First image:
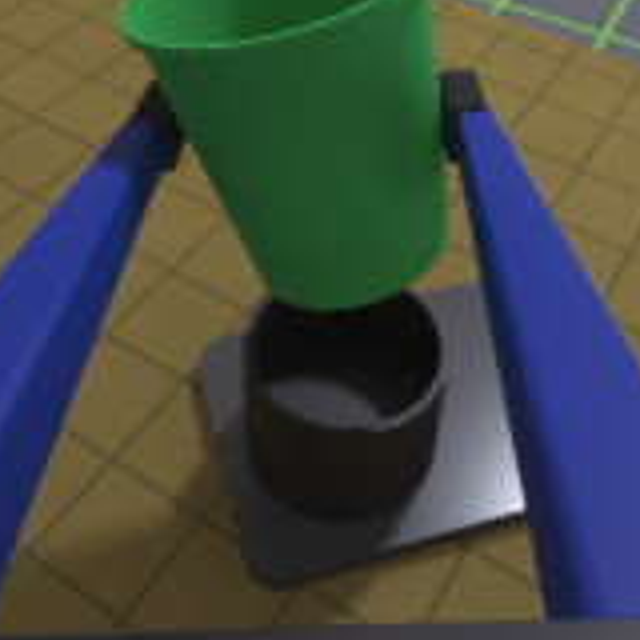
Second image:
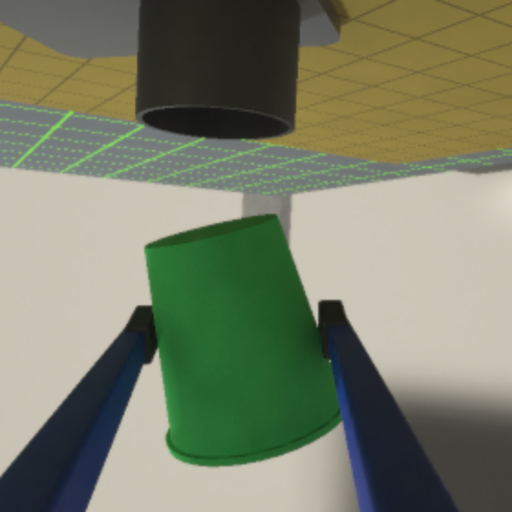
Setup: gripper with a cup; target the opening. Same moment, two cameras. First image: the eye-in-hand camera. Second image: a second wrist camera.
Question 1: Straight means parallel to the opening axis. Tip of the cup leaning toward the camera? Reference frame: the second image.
Yes

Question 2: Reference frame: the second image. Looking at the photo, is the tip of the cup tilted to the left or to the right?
To the left.
